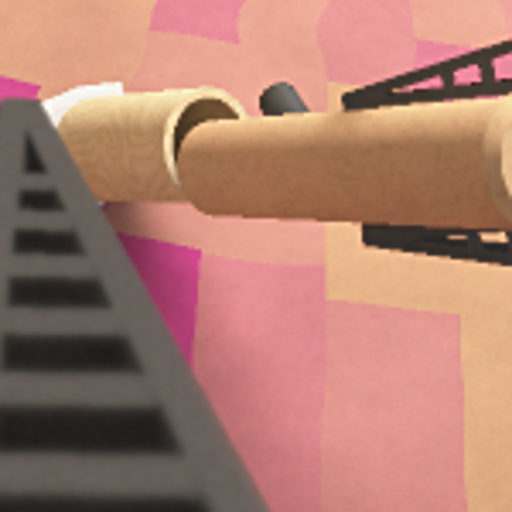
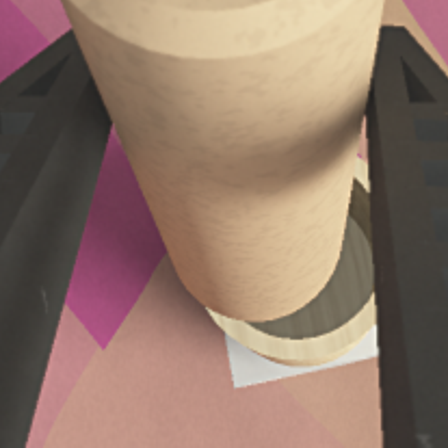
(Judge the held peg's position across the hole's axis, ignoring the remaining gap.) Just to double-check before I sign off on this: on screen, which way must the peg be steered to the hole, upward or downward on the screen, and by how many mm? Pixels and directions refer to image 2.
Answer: Downward, 1.3 mm
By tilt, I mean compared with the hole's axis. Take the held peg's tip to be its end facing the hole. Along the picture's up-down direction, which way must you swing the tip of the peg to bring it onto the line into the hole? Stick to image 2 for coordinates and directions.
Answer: Upward
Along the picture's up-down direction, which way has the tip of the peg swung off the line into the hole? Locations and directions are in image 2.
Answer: Downward
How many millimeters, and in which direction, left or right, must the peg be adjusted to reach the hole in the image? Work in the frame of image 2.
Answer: 5.2 mm, right
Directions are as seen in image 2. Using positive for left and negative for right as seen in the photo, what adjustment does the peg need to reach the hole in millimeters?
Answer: -5.2 mm
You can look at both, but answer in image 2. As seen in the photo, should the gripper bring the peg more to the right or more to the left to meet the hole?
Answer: It should bring it more to the right.
